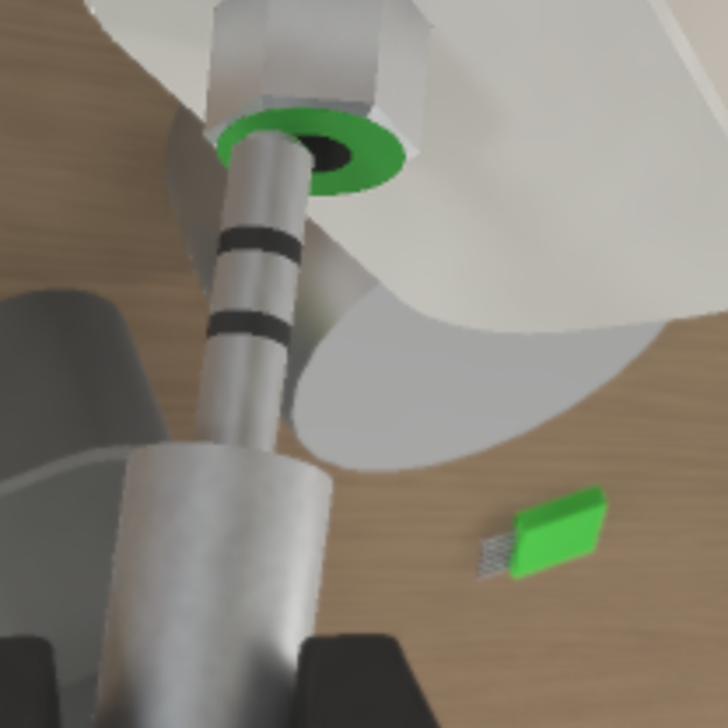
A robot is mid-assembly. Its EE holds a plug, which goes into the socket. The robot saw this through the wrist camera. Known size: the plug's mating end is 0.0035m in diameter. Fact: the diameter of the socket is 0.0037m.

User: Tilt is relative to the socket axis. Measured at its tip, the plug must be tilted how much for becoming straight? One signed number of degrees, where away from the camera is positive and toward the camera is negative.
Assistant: +2°
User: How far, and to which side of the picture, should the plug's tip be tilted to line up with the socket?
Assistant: 3° to the left
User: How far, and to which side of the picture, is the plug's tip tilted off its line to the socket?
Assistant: 3° to the right
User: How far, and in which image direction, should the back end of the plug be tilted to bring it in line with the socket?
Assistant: 3° to the right
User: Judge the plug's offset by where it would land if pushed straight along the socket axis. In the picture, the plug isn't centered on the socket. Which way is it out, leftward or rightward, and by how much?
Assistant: Leftward, 1.6 mm
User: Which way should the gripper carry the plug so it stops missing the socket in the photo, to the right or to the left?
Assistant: It should carry it to the right.
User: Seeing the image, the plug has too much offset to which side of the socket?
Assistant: The left
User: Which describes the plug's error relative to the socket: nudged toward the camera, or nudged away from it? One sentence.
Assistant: It's nudged toward the camera.
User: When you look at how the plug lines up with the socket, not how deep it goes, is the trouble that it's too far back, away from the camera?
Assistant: No
